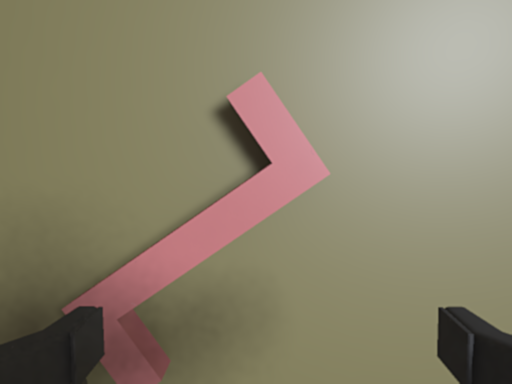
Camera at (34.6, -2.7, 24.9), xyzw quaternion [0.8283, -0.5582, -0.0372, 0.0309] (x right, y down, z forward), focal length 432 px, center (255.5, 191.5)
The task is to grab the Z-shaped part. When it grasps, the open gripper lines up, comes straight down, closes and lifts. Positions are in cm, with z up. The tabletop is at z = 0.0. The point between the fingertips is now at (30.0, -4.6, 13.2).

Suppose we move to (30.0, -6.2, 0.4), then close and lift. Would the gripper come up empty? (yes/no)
yes

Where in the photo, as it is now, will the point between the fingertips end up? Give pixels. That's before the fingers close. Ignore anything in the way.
(293, 249)

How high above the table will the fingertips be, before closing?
0.4 cm
